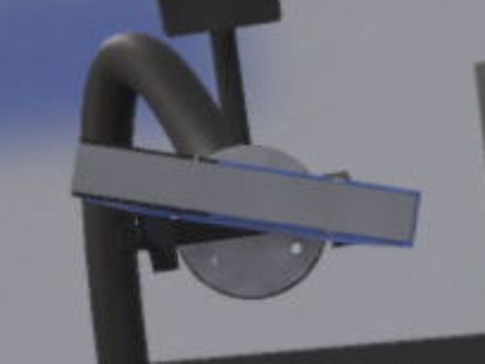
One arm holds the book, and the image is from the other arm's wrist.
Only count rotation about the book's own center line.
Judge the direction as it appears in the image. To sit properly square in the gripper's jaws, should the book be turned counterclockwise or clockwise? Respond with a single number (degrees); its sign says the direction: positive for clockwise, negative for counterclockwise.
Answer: -16
